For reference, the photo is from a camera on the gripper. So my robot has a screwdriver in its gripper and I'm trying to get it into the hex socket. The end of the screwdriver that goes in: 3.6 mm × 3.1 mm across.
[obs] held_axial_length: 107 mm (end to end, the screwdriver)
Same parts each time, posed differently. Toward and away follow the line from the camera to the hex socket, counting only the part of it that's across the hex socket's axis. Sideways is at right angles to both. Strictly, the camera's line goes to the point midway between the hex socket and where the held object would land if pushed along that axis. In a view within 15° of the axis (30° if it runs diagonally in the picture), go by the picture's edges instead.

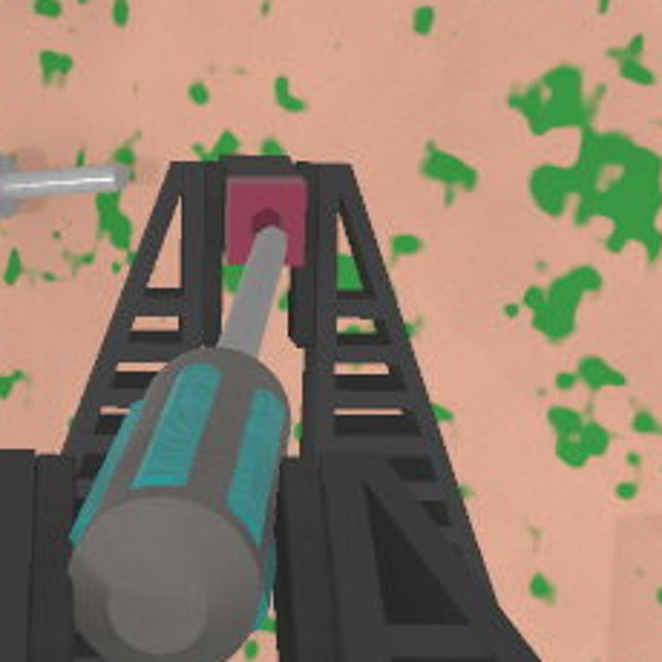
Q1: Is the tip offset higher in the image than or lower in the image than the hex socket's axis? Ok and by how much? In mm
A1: 0.0 mm
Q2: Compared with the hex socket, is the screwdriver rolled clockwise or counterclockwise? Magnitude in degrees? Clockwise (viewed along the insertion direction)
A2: 0 degrees
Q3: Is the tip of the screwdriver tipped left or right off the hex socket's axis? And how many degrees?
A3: right, 8 degrees
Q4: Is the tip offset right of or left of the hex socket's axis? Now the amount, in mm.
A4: left, 0.2 mm
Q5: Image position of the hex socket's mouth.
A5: (267, 225)

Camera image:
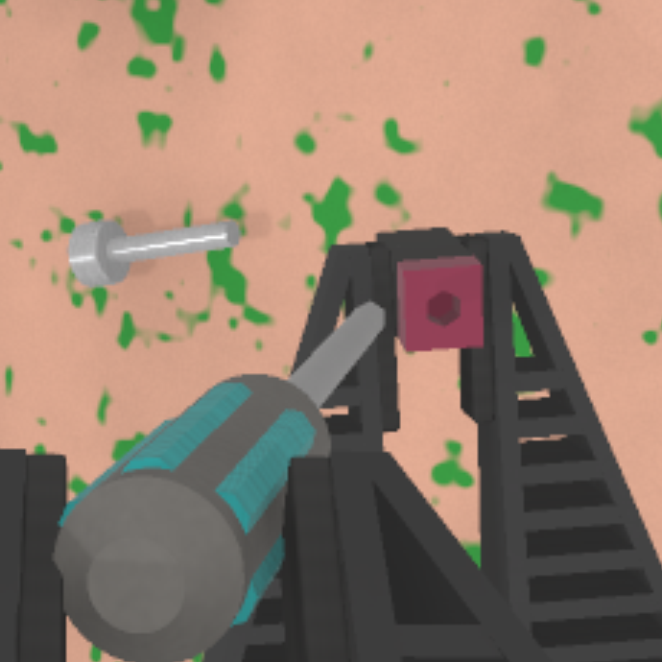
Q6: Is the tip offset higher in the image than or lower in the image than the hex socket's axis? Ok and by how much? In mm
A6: 0.0 mm
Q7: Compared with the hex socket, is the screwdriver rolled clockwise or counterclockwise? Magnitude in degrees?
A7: clockwise, 5 degrees
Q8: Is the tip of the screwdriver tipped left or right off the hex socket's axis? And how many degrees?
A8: right, 14 degrees
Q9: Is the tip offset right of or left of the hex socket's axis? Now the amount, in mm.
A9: left, 8.6 mm
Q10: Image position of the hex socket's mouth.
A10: (443, 308)

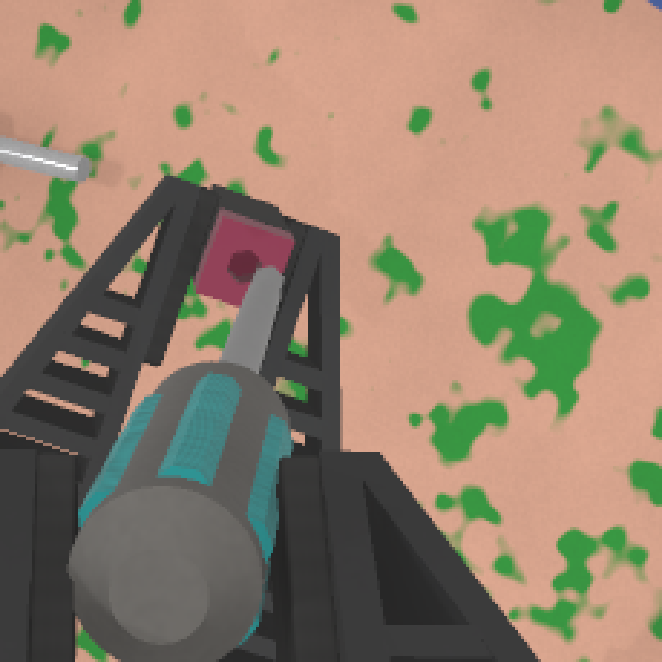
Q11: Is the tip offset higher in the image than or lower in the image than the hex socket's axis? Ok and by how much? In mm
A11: higher, 0.1 mm
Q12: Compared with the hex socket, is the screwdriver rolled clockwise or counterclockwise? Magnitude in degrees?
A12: counterclockwise, 3 degrees
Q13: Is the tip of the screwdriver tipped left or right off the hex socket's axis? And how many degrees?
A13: right, 8 degrees
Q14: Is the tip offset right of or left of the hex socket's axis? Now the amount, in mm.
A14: right, 2.0 mm
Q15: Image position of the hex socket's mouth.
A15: (244, 267)

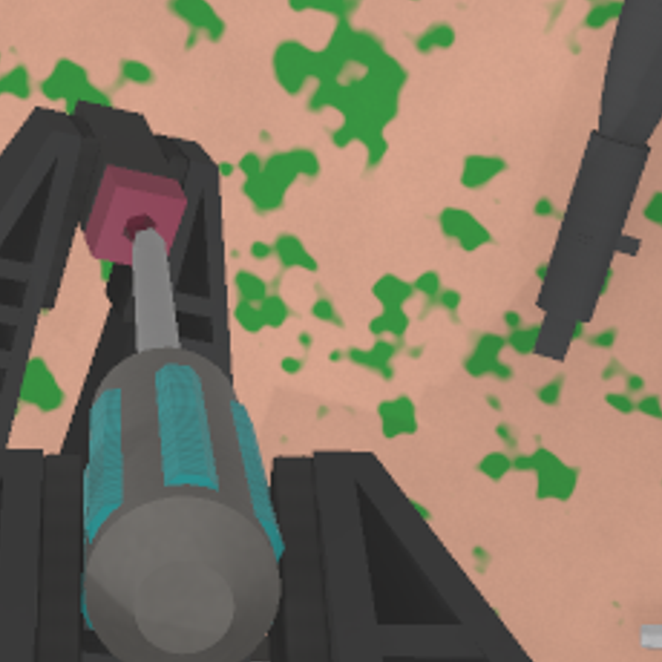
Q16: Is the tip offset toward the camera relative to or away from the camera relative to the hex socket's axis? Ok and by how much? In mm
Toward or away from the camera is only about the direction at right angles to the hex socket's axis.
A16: toward, 3.6 mm
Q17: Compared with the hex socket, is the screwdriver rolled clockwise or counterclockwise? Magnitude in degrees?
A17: counterclockwise, 2 degrees
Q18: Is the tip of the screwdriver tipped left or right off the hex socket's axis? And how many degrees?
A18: right, 3 degrees
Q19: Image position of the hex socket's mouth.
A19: (139, 229)

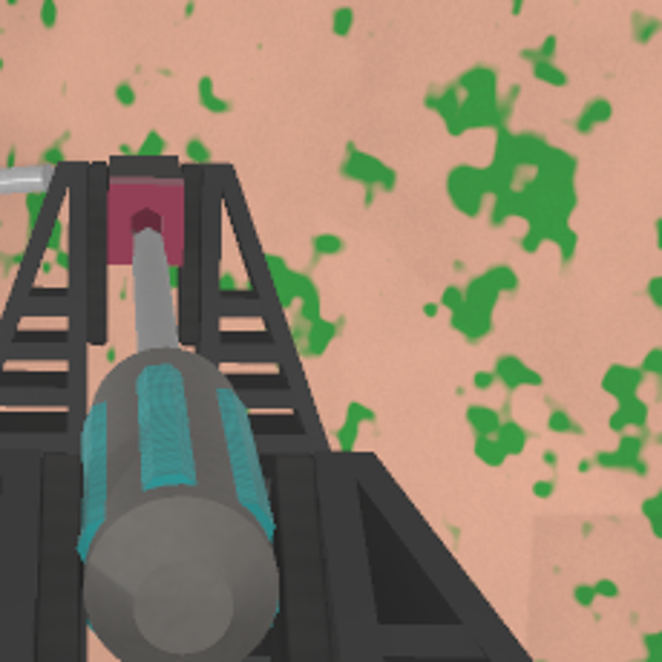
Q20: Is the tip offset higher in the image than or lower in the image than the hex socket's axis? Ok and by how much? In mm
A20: 0.0 mm
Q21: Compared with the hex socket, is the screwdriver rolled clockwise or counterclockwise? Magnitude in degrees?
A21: 0 degrees
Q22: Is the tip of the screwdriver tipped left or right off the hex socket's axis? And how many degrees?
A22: 0 degrees
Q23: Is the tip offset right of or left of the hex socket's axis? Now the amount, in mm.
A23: 0.0 mm
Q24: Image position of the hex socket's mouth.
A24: (146, 225)

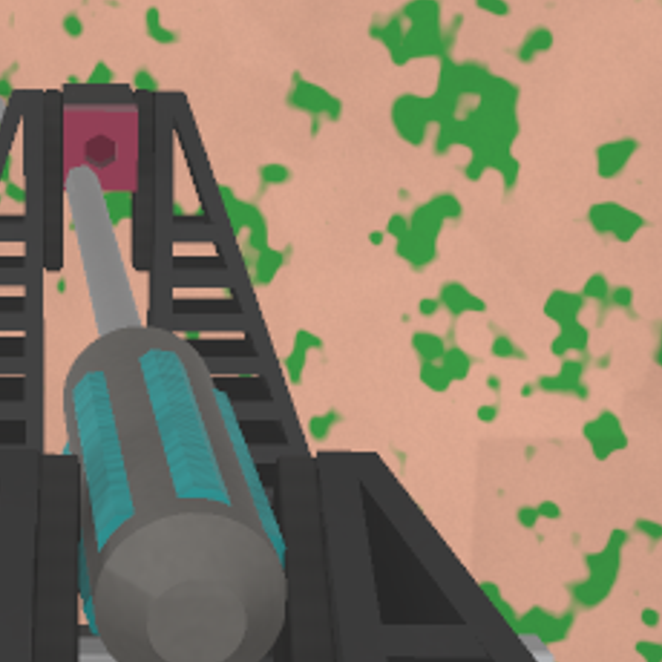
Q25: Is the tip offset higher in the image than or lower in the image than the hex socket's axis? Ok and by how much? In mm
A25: higher, 0.2 mm
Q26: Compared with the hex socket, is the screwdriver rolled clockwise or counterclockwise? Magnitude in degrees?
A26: clockwise, 17 degrees
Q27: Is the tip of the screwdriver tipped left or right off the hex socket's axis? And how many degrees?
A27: left, 2 degrees
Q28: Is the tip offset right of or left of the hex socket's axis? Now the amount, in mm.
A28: left, 2.5 mm
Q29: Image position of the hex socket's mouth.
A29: (100, 151)

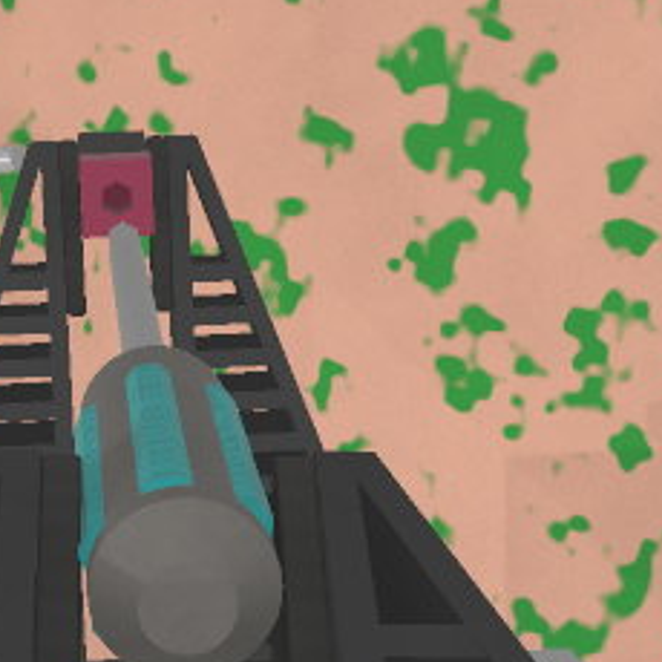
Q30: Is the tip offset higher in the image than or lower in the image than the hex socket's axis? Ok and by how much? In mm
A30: lower, 0.2 mm
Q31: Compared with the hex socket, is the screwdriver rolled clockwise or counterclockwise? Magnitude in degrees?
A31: 0 degrees
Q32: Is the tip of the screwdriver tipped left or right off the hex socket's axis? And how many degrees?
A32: 0 degrees
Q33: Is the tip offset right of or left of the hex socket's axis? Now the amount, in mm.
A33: 0.0 mm
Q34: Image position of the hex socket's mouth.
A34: (116, 198)
